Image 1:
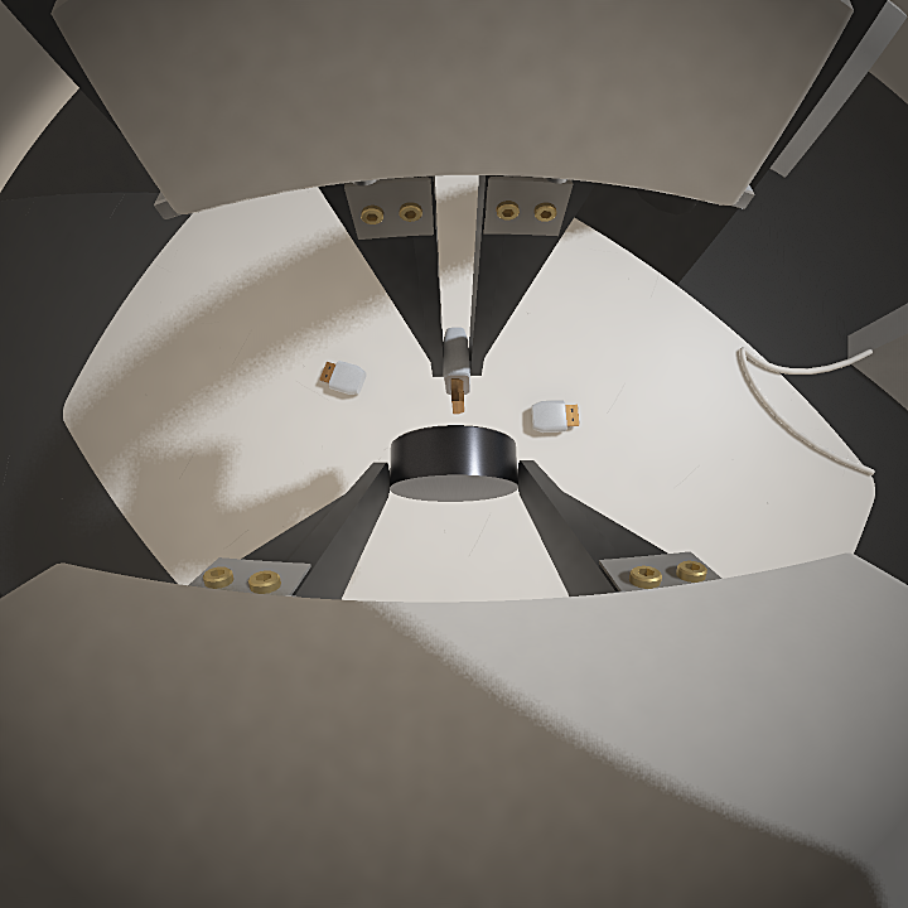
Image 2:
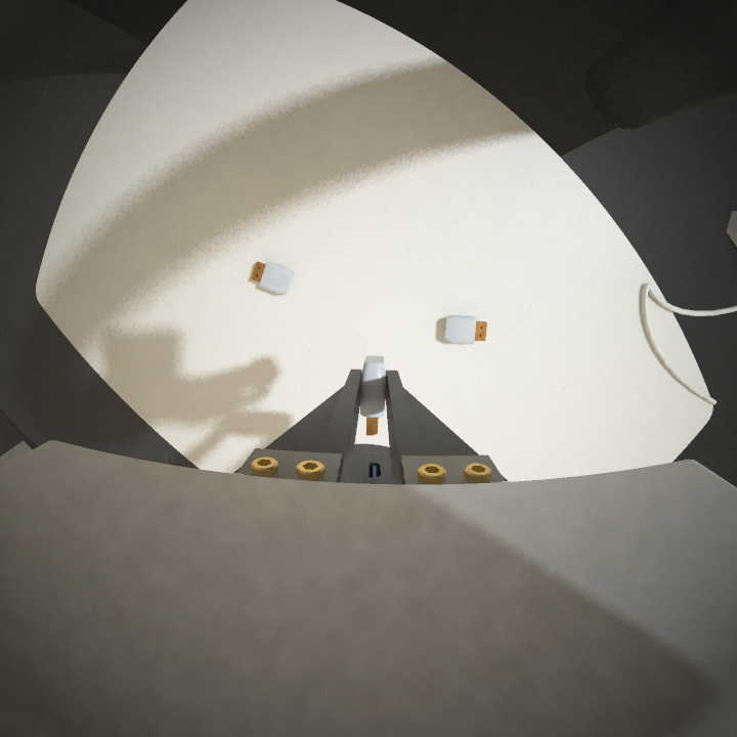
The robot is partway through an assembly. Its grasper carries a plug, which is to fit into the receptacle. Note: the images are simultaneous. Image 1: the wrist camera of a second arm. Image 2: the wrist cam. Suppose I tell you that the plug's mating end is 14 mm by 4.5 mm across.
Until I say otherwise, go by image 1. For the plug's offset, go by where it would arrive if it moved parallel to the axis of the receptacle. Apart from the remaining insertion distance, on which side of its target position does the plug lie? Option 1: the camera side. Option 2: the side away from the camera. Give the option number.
2
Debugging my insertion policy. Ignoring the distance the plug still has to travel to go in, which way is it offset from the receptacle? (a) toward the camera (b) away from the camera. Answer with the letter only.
b
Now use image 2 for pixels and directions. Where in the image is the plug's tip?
(372, 429)
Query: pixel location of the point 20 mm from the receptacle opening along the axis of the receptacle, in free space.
(377, 425)
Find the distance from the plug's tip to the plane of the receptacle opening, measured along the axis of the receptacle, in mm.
15 mm
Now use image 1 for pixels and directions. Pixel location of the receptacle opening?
(464, 440)
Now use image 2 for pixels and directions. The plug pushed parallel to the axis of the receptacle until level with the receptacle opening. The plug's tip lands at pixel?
(370, 462)
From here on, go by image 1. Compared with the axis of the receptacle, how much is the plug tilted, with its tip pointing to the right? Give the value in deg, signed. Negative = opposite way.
1
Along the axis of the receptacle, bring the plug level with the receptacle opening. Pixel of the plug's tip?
(459, 447)
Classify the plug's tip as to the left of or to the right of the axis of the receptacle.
Left
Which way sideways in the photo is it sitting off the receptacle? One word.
left
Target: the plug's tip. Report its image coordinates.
(458, 407)
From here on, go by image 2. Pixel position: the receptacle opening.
(374, 469)
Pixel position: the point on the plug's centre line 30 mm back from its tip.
(374, 359)
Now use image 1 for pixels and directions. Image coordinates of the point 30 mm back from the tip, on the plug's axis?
(455, 338)
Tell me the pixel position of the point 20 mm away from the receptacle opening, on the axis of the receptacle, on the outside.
(463, 388)
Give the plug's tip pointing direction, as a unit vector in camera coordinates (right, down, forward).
[0.03, 0.97, -0.25]
